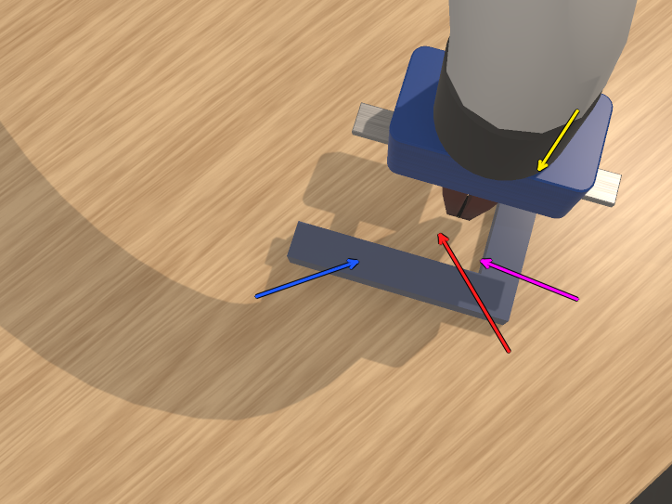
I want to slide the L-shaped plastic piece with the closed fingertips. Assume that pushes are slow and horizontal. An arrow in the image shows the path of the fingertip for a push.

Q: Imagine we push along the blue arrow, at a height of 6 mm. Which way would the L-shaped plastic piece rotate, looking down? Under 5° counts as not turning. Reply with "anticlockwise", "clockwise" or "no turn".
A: clockwise

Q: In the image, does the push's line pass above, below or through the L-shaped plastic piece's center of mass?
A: Above it

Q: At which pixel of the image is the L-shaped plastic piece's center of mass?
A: [448, 247]

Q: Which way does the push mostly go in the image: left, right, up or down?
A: right

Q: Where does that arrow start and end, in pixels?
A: From [256, 296] to [356, 261]
